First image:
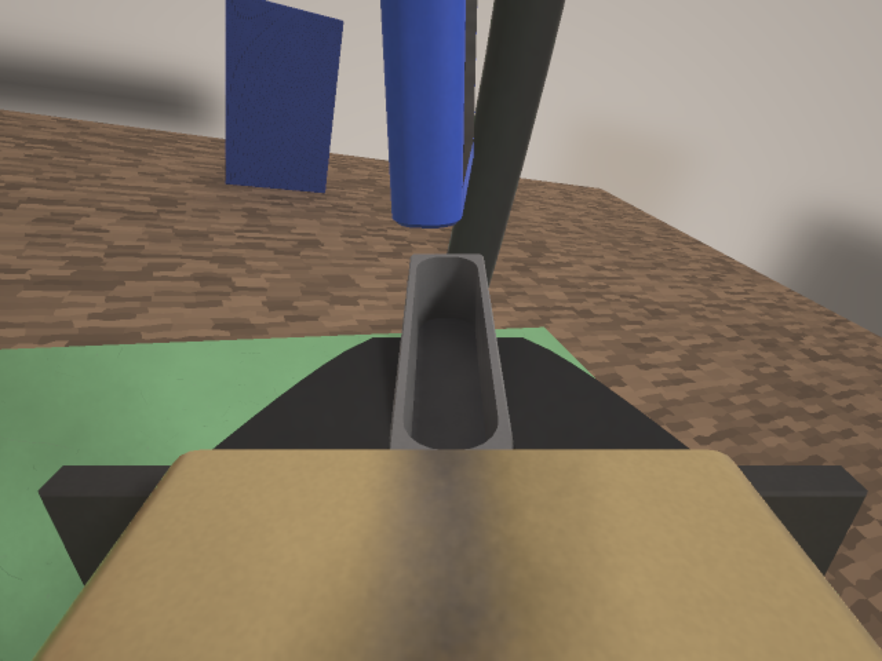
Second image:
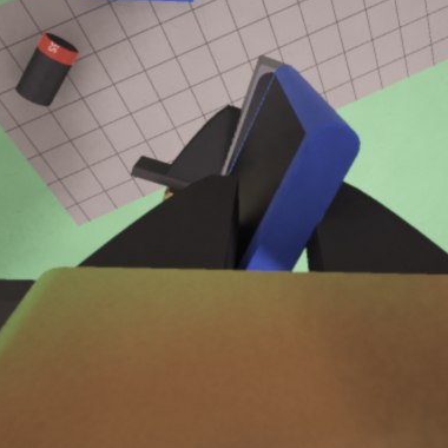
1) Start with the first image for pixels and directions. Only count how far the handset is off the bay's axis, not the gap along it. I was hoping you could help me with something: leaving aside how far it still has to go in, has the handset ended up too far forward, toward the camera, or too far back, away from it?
back
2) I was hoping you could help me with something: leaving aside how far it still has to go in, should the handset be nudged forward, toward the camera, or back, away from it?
forward
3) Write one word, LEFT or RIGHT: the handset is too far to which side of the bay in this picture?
LEFT
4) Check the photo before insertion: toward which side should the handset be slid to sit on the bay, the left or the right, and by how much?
The right, 1.5 mm
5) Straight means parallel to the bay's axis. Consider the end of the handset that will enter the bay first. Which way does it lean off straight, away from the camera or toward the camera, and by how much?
Toward the camera, 5.8°
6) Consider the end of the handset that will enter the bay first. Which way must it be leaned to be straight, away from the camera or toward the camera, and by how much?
Away from the camera, 5.8°
